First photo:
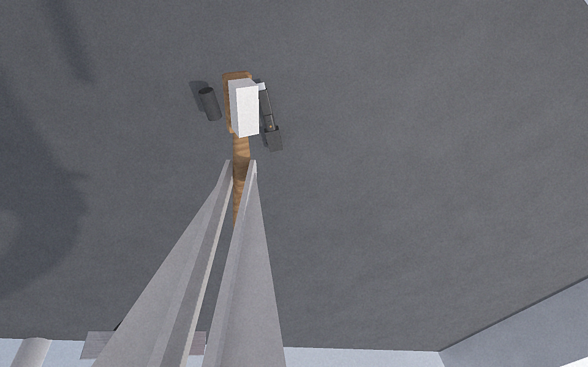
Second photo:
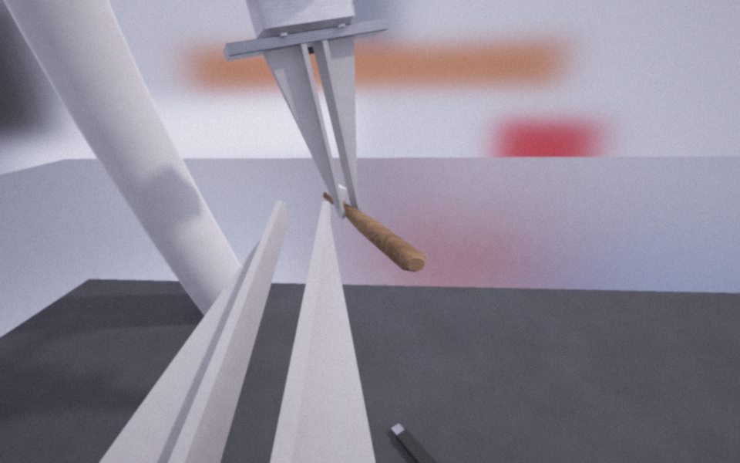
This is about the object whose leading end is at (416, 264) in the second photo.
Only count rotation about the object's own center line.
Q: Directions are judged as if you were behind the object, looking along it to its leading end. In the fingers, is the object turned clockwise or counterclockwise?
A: Counterclockwise
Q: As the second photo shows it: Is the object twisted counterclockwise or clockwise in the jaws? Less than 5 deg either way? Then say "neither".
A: Clockwise
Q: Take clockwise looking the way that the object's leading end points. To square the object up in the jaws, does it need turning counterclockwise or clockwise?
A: Clockwise
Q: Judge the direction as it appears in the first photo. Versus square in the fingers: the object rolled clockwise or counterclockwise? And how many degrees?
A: Counterclockwise, 29 deg
